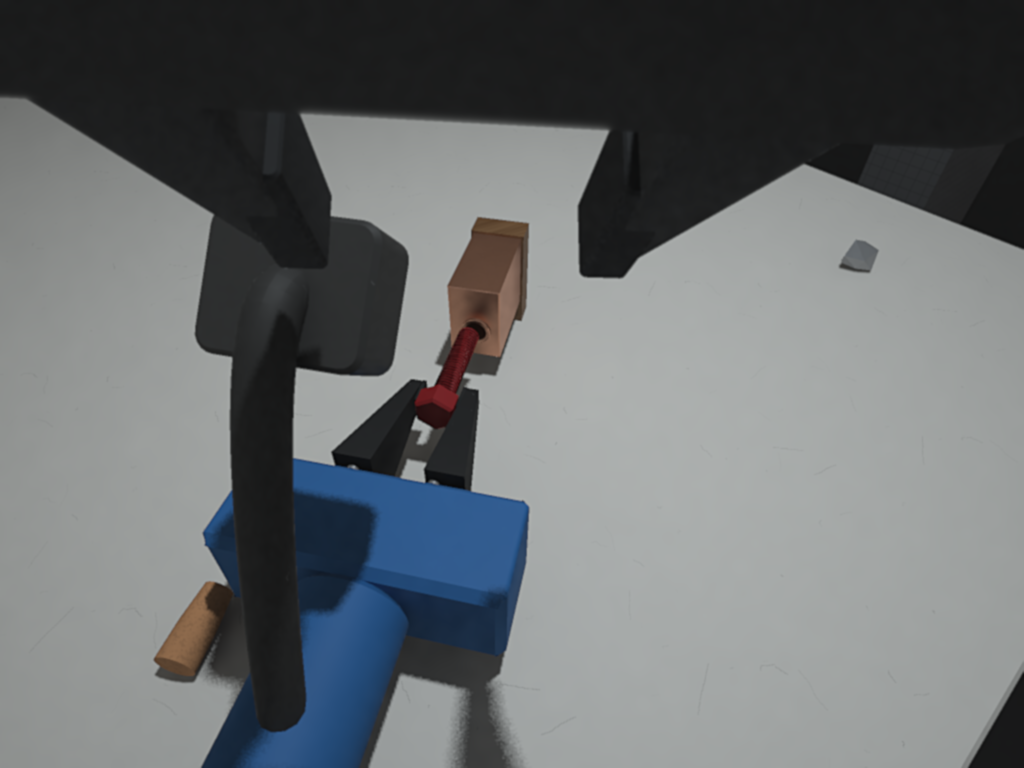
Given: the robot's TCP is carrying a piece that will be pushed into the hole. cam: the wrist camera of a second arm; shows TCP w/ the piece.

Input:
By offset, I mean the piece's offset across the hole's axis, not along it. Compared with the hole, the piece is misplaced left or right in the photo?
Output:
Left

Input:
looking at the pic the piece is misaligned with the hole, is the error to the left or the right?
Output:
to the left
